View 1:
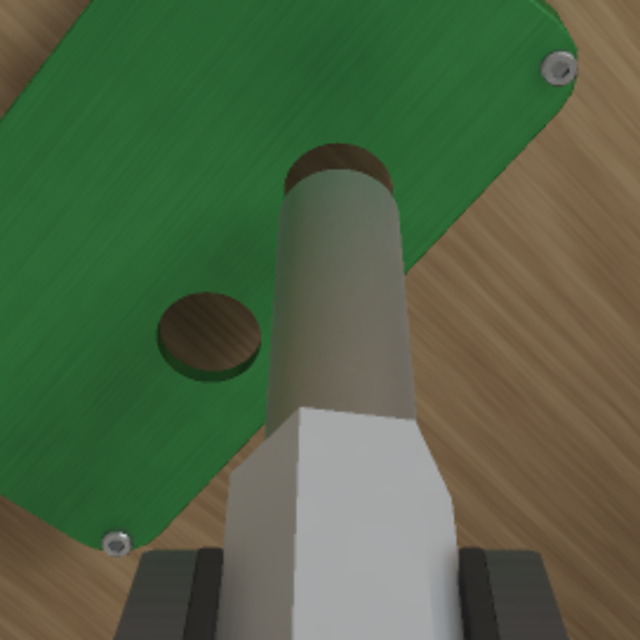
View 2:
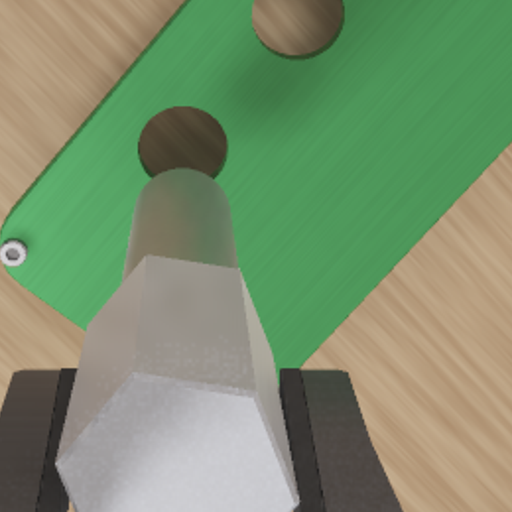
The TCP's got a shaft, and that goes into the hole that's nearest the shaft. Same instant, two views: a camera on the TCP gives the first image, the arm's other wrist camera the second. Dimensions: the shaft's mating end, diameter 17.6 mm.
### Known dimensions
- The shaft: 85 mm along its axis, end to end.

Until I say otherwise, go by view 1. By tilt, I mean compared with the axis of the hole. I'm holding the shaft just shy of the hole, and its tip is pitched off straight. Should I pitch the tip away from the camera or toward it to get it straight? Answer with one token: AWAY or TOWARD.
AWAY
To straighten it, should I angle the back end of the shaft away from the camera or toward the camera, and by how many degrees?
Toward the camera, 7 degrees
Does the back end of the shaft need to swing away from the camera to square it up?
No
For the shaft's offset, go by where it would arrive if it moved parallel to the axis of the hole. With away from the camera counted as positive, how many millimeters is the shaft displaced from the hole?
-5.1 mm
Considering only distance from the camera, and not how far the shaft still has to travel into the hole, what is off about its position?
It is too close to the camera
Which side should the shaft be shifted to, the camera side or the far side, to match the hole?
The far side, 5.1 mm.
